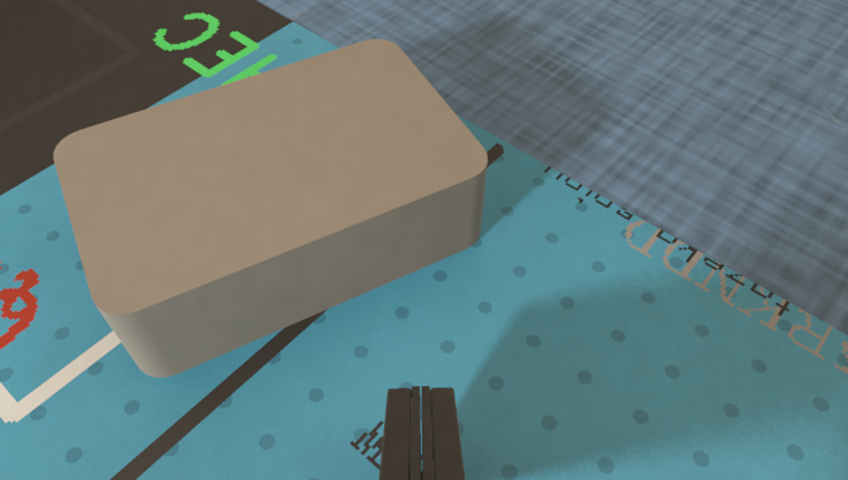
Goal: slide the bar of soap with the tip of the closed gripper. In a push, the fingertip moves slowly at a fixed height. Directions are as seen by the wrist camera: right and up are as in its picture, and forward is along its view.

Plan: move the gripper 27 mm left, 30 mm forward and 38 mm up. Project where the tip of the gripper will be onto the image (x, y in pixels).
(293, 222)

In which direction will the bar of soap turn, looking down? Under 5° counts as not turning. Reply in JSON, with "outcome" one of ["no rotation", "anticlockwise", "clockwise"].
{"outcome": "no rotation"}

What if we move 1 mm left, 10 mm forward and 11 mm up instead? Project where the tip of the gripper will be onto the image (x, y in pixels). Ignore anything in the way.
(416, 364)
